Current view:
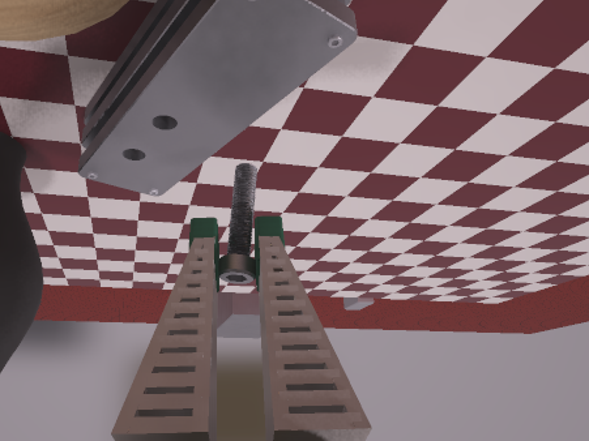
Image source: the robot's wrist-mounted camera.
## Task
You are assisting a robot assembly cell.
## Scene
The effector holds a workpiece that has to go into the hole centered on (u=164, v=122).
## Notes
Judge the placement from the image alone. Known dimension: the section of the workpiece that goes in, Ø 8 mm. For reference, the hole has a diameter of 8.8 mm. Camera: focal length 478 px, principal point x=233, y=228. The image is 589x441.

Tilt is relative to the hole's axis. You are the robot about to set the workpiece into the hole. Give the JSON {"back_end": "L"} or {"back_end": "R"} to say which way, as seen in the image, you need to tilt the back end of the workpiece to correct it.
{"back_end": "R"}
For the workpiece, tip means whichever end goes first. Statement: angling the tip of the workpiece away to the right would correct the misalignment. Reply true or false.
false
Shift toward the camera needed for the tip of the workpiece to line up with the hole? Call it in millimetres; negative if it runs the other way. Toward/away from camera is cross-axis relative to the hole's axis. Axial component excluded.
9.8
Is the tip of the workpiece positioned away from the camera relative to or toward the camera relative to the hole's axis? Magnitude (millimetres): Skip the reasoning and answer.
9.8 mm away
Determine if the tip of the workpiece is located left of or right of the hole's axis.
right
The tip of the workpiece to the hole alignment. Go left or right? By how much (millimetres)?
28.8 mm left
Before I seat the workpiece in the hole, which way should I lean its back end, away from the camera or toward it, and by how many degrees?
Away from the camera, by 4 degrees.
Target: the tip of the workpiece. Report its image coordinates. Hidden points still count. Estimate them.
x=246, y=168
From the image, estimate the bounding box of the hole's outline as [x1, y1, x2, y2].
[151, 115, 177, 129]
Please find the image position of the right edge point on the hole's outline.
x=177, y=123
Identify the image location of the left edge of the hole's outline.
x=151, y=122
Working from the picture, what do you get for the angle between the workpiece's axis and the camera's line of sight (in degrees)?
57
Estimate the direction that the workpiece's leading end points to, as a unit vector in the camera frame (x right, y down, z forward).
[0.09, -0.90, 0.43]
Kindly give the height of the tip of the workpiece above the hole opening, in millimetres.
11.9
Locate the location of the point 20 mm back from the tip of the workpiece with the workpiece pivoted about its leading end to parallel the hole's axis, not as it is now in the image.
x=247, y=219
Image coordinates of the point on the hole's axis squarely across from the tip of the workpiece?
x=163, y=152
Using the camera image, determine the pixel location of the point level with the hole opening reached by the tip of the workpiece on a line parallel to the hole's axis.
x=245, y=140
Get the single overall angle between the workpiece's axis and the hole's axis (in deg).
7
